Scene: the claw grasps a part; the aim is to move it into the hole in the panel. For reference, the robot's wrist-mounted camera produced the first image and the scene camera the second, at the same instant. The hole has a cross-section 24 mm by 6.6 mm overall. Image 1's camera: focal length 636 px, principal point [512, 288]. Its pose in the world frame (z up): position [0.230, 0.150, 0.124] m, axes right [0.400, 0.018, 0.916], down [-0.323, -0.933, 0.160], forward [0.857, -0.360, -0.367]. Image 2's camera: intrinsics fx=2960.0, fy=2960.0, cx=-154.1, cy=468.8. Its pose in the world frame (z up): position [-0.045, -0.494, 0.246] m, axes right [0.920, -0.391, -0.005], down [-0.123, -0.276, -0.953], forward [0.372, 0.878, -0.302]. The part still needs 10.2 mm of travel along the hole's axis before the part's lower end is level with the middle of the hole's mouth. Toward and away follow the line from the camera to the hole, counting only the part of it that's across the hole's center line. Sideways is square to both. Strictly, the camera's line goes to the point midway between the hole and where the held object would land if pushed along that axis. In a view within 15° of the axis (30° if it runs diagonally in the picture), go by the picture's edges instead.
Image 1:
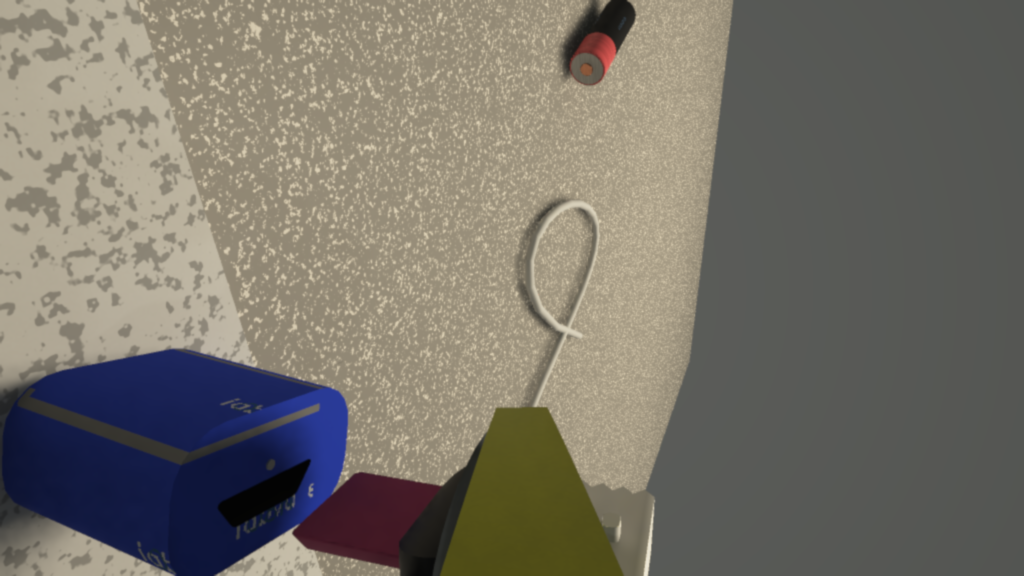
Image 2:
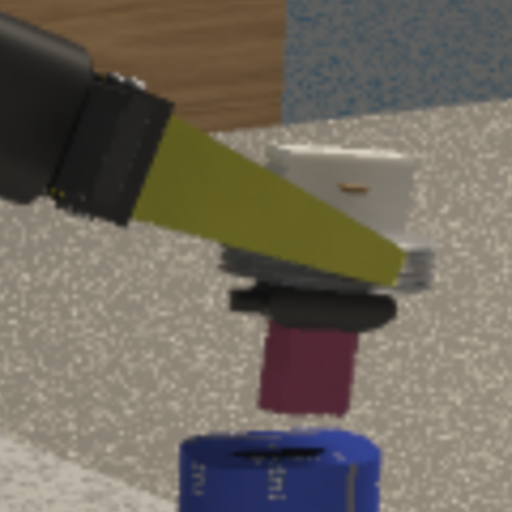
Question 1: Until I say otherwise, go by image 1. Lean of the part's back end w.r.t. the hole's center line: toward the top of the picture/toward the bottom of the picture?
up
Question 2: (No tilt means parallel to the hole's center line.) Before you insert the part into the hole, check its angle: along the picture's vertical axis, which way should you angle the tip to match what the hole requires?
Up
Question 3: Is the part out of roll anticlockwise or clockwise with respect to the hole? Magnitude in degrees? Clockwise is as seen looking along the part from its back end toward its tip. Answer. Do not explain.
anticlockwise, 6 deg
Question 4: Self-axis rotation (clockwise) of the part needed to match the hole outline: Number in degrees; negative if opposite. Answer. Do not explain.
6
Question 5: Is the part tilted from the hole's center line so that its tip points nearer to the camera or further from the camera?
nearer
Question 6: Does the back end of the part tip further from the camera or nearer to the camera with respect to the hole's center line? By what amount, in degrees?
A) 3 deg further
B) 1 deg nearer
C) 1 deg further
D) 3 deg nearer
A
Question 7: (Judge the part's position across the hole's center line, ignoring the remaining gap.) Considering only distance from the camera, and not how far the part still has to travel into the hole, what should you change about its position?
Move it closer to the camera
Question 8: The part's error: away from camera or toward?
Away from the camera.
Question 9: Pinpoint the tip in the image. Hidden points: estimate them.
[327, 512]
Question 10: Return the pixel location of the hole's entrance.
[267, 494]
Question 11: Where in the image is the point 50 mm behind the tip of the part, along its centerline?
[583, 562]
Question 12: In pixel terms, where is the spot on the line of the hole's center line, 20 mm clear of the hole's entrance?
[354, 525]
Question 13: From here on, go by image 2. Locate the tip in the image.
[307, 413]
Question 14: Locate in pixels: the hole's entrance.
[280, 453]
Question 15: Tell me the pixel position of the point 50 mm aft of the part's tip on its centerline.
[335, 197]
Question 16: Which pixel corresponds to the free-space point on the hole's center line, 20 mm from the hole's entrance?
[283, 370]
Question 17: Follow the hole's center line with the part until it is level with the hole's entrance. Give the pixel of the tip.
[305, 455]
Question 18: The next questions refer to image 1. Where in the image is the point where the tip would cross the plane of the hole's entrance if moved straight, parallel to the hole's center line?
[285, 497]
